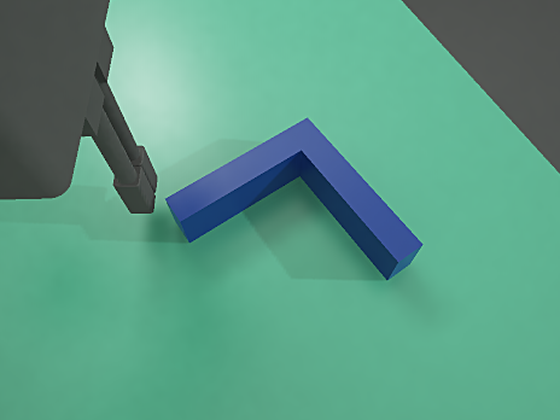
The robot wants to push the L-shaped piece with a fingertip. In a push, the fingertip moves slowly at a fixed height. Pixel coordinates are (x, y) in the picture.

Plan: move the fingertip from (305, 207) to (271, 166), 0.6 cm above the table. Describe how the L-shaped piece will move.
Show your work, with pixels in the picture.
In the picture, it goes mostly up.
The center of mass is at (297, 192). Projected to the push's height, it's at (297, 198).
The push's line passes through the center of mass.
Pushing up, through the center of mass, slides it with almost no turn.
Answer: It slides along with almost no turn.
